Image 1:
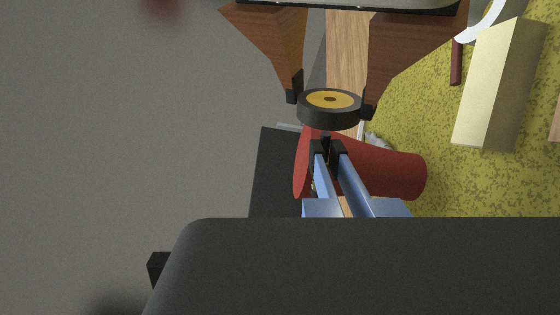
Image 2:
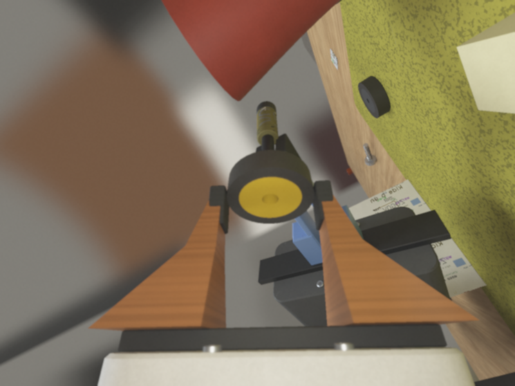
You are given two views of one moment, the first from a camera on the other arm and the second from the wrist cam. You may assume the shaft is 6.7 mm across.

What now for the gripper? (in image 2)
It's lined up and straight, so slide it straight on.
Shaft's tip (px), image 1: [325, 133]
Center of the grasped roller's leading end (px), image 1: [327, 116]
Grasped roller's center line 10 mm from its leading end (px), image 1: [329, 100]
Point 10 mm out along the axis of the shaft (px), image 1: [327, 119]
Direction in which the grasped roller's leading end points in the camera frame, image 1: [-0.01, 0.83, 0.55]
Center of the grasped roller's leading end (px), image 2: [269, 180]
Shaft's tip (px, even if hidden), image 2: [268, 164]
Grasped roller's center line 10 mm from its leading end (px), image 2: [270, 197]
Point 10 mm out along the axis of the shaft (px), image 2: [269, 178]
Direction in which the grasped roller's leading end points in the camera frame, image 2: [0.00, -0.75, 0.66]
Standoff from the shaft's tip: 11.5 mm
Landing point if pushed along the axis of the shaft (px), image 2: [268, 163]
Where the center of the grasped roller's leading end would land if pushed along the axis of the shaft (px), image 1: [325, 133]
